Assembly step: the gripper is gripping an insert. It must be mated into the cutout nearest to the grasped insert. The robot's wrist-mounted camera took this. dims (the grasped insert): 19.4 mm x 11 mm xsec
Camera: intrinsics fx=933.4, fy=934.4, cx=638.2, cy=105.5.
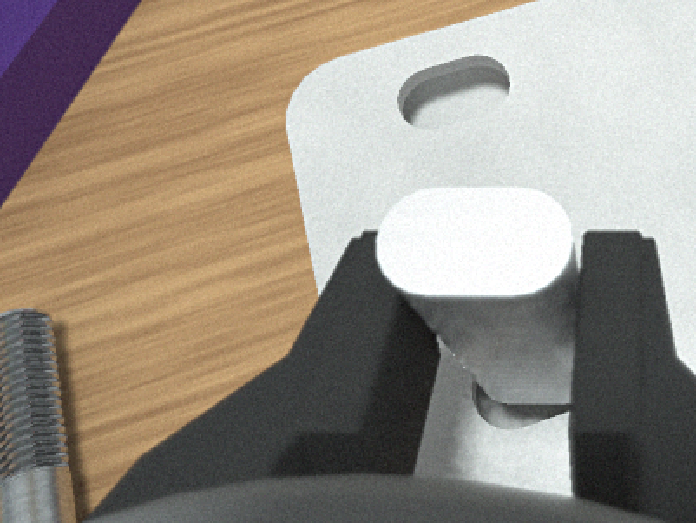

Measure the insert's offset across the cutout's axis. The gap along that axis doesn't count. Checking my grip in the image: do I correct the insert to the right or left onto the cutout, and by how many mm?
Left, 1 mm

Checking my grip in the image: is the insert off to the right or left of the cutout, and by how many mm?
Right, 1 mm

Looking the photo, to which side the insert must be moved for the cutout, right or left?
Left

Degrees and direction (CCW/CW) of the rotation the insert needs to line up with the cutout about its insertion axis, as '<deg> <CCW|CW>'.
18.9 CCW
